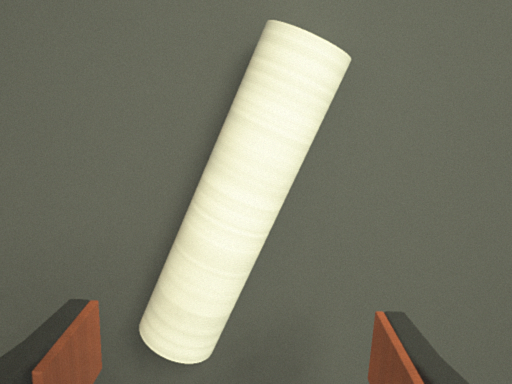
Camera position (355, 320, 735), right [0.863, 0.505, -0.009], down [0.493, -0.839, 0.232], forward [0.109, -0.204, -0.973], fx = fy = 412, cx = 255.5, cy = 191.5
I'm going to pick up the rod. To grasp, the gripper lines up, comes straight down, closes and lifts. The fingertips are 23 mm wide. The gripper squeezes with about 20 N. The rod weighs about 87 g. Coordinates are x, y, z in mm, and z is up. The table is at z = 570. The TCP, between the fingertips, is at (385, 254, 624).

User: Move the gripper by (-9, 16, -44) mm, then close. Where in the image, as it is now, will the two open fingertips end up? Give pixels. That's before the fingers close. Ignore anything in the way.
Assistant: (138, 230) and (344, 238)

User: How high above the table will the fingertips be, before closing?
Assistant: 10 mm

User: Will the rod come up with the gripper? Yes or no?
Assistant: Yes
